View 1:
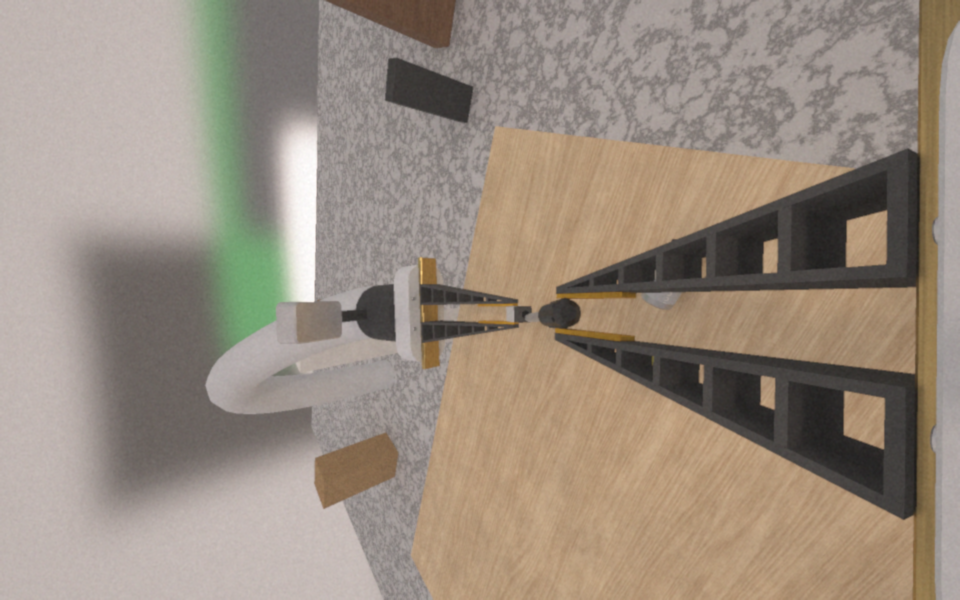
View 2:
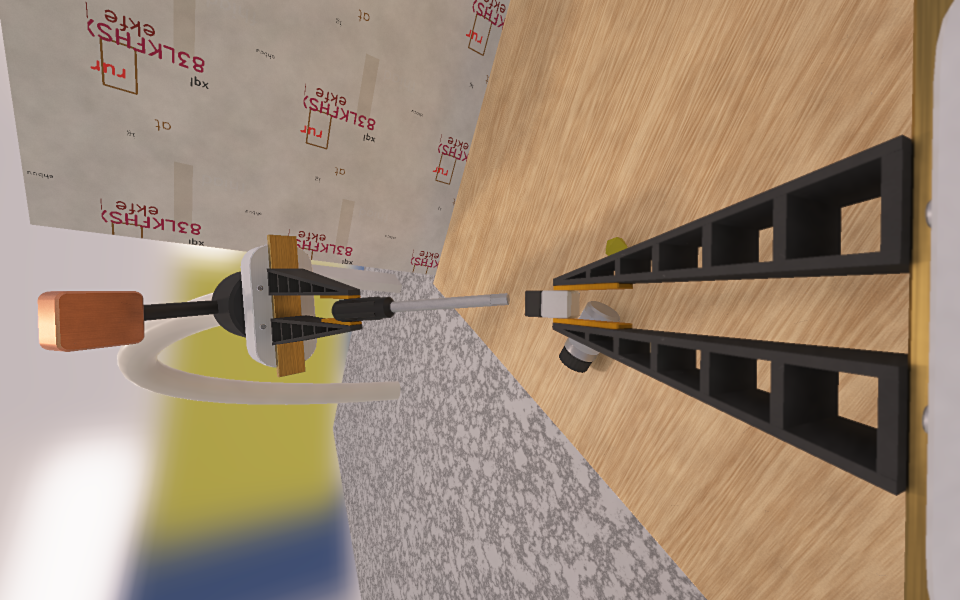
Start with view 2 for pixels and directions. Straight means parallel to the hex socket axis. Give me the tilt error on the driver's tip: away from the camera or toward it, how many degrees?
Away from the camera, 20°

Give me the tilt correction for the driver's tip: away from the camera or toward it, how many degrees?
Toward the camera, 20°

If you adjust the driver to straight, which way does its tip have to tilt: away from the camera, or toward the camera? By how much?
Toward the camera, 20 degrees

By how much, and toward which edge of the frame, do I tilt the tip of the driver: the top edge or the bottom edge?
5° toward the bottom edge

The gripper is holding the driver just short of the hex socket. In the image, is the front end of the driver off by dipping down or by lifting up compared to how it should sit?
up

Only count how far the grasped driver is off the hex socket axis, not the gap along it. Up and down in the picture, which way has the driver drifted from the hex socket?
Up

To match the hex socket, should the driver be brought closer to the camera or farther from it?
Farther

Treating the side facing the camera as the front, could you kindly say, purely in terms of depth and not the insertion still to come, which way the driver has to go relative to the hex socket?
Toward the back

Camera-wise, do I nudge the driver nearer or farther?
farther
